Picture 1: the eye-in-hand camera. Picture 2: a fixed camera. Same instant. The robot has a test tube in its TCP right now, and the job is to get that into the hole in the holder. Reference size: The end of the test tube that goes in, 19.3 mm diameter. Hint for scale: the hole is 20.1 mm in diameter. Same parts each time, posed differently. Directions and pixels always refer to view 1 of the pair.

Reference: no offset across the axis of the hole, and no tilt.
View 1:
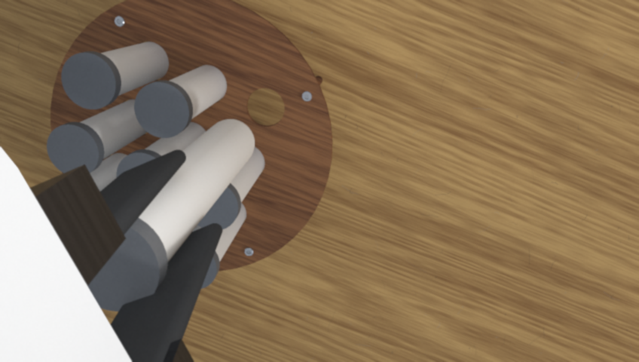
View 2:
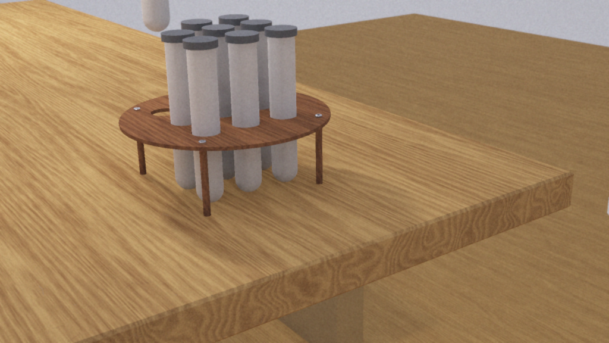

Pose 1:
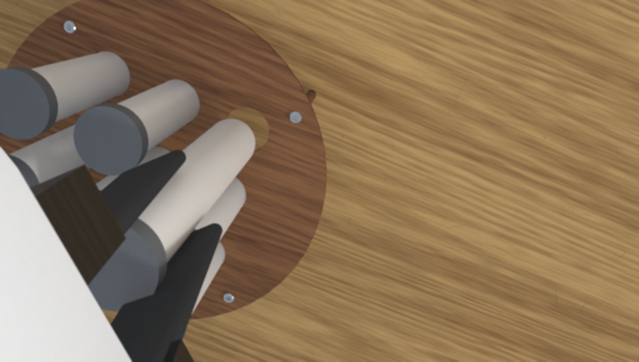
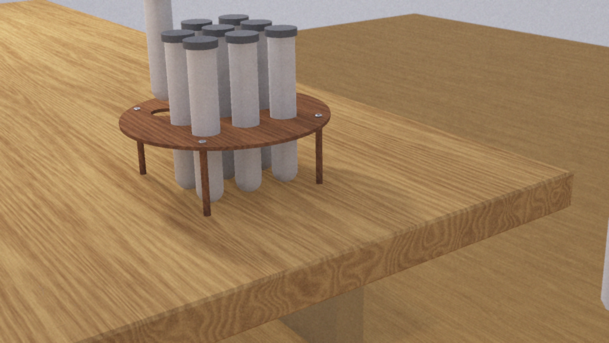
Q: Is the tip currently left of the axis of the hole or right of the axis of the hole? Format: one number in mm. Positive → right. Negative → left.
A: -1.7

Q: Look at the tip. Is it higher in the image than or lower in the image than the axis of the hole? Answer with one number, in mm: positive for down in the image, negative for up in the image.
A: 0.6

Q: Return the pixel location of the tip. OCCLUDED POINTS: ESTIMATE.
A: [237, 136]

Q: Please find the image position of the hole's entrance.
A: [246, 130]
